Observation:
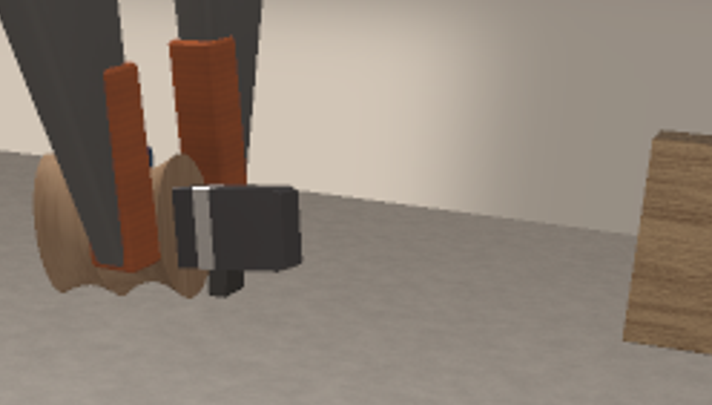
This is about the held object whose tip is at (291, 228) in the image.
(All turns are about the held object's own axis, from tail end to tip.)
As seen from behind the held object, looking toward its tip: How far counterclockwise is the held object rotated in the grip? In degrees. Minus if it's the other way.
9
